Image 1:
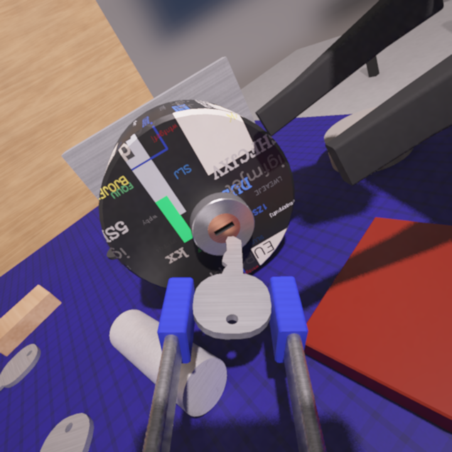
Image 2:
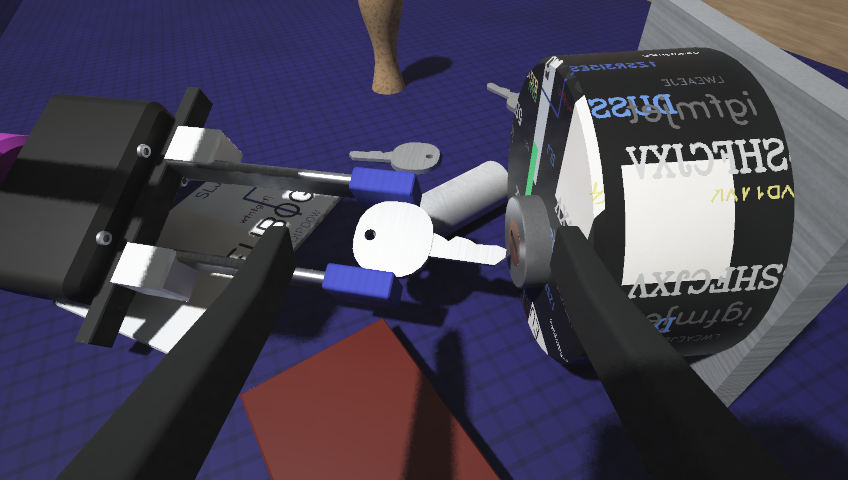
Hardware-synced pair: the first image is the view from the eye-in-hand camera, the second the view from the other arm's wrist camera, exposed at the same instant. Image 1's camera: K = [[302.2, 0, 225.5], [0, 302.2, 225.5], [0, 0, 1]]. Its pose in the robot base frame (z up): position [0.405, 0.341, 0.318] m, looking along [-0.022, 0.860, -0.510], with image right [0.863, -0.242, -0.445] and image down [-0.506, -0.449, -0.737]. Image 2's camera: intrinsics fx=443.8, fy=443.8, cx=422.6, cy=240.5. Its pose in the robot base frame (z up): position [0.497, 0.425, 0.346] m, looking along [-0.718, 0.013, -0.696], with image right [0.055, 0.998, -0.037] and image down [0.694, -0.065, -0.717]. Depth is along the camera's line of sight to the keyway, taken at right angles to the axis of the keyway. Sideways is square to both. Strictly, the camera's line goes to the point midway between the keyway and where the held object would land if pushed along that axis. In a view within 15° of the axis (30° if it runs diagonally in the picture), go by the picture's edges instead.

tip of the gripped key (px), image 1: (230, 238)
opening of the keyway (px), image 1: (224, 228)
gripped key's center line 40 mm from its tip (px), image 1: (232, 310)
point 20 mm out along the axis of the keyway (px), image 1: (236, 252)
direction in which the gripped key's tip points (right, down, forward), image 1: [0.00, -0.57, 0.82]
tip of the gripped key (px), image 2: (505, 254)
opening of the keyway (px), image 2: (514, 242)
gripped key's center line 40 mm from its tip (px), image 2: (384, 238)
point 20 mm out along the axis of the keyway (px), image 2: (449, 246)
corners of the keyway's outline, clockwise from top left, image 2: (511, 228), (517, 250), (516, 256), (510, 234)
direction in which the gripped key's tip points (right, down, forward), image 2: [0.97, 0.13, -0.18]
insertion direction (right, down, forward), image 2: [1.00, -0.07, 0.01]
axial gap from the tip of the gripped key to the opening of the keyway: 2.2 mm
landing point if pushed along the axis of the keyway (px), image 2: (512, 253)
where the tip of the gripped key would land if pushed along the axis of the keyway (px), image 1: (229, 235)
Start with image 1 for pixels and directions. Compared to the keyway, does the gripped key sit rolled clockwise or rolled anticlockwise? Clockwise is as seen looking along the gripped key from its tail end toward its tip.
clockwise
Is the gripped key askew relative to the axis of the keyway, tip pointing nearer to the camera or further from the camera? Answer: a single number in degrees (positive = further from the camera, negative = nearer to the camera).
-1
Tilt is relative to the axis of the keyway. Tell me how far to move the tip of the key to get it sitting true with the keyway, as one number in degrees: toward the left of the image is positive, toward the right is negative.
16°
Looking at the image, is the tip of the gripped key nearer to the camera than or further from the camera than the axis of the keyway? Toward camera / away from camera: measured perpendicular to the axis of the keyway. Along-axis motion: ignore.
further
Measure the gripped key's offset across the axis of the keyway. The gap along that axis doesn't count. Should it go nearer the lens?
Yes
